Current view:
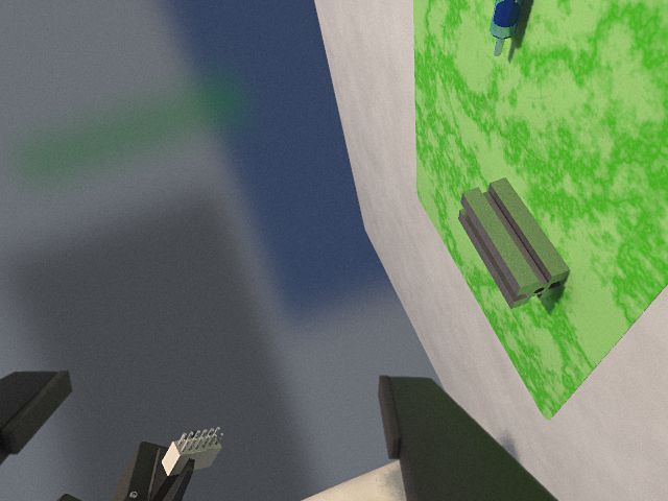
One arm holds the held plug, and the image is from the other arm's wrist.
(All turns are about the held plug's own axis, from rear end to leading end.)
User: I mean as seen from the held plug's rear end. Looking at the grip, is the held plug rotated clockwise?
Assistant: Yes
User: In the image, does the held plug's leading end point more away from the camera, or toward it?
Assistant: Toward
